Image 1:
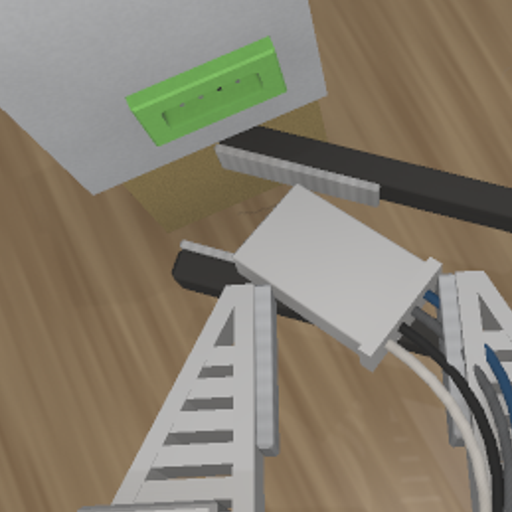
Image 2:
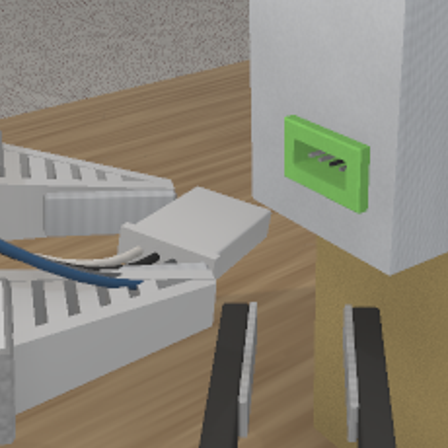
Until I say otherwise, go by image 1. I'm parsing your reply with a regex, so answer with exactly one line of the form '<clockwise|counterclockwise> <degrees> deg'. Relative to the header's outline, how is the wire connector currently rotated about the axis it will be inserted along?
clockwise 7 deg

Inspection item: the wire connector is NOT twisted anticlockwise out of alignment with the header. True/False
True

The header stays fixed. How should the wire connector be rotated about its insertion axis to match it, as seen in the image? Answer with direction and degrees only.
counterclockwise 7 degrees

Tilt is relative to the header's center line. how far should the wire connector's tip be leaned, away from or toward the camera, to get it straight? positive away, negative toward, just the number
-8°

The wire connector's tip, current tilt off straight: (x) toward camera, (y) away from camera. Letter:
y

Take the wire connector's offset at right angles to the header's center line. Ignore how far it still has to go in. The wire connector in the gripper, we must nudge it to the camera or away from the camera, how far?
To the camera, 4.1 mm.

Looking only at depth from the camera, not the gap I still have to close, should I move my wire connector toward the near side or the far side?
Toward the near side.

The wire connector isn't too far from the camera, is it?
Yes, it is.

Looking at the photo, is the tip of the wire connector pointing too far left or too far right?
It's pointing too far left.

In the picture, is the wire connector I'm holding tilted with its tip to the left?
Yes

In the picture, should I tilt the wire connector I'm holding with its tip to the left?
No

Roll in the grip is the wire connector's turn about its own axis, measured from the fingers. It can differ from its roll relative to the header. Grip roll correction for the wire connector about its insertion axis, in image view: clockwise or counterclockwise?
clockwise

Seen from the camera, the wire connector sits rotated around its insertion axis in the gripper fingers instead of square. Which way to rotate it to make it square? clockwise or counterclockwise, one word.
clockwise

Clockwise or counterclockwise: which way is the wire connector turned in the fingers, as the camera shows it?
counterclockwise
